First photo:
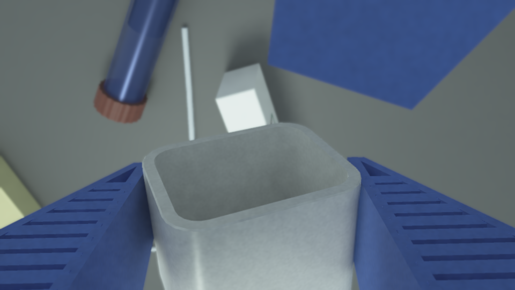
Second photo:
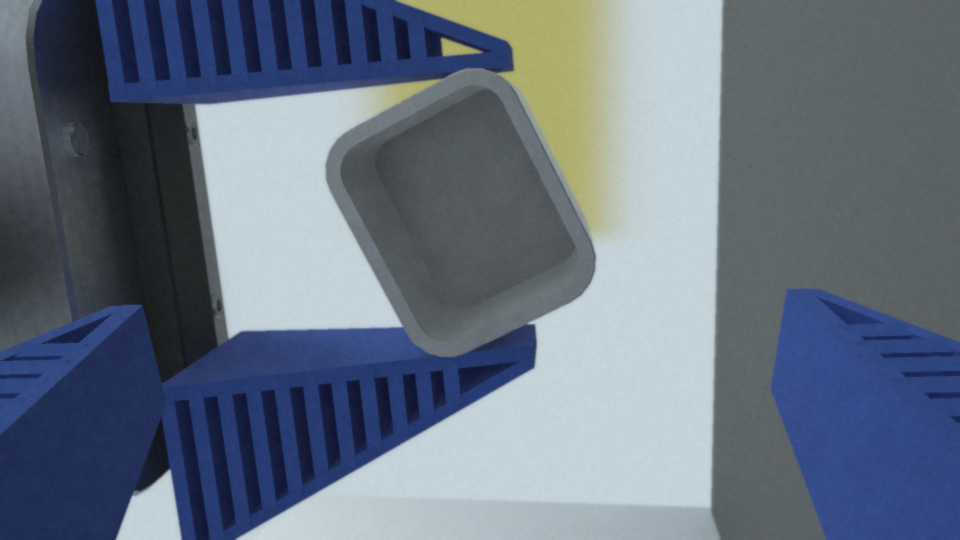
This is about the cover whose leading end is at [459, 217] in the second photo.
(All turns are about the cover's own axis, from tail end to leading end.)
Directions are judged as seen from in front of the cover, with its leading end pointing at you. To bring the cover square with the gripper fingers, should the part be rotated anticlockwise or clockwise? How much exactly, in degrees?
clockwise, 22 degrees
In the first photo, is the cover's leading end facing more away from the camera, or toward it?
toward
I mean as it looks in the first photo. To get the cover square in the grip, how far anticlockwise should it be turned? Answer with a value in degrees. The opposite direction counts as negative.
-22
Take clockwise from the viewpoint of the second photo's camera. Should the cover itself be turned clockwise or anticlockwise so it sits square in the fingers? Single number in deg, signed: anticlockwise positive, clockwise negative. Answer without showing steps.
-22
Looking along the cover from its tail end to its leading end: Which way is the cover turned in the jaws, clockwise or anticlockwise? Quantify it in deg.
clockwise, 22 degrees
